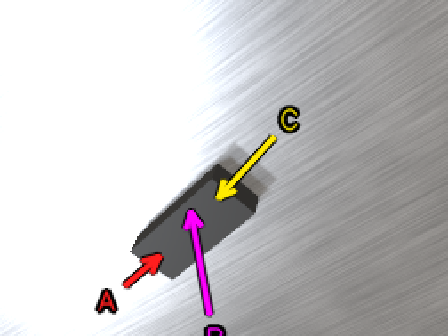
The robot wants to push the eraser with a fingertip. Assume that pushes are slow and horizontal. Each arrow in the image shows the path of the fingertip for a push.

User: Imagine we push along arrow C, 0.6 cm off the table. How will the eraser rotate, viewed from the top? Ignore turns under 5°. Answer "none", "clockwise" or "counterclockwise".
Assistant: none
